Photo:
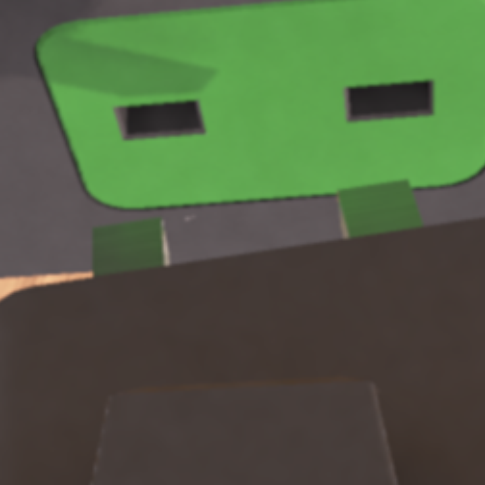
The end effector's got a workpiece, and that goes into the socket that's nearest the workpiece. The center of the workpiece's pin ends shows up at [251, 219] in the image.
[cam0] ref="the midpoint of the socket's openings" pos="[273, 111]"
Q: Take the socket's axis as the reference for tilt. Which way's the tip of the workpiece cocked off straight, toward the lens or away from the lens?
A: Away
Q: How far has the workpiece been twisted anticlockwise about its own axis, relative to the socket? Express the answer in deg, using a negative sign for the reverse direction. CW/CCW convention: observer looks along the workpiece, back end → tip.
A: 0
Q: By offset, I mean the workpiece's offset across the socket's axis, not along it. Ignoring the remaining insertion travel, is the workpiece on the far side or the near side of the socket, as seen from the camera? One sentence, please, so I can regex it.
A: It is on the near side.
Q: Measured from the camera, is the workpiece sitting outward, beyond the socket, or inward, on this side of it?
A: Inward
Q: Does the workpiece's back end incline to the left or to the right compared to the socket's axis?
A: right
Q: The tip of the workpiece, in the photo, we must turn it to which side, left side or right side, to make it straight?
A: right
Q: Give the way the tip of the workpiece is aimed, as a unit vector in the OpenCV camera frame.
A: [-0.02, -0.53, 0.85]
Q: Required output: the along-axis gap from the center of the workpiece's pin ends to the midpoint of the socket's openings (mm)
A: 14.0 mm
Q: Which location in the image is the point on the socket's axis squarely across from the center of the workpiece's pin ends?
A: [278, 238]
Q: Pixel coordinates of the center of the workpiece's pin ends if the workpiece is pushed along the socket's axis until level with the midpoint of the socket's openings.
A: [246, 90]
